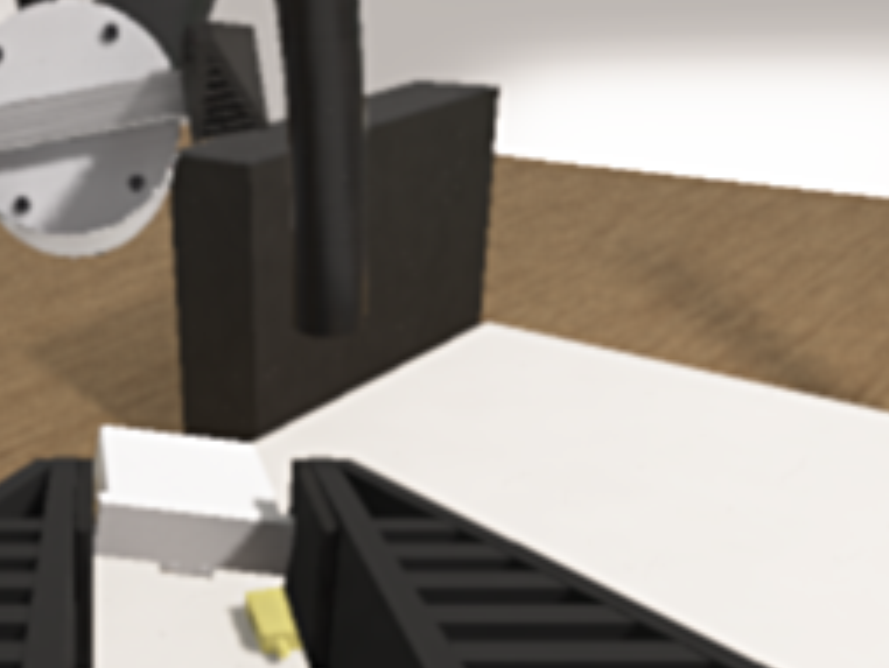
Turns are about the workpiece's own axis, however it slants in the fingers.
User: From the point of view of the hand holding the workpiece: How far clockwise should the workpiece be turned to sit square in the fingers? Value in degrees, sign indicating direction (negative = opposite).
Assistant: -8

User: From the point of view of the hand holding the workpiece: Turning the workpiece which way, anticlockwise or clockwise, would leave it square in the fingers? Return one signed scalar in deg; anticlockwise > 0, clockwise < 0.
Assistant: 8

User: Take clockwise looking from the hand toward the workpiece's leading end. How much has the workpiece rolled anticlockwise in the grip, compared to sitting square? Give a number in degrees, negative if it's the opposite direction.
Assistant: -8

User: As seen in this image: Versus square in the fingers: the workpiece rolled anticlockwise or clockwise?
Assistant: Clockwise
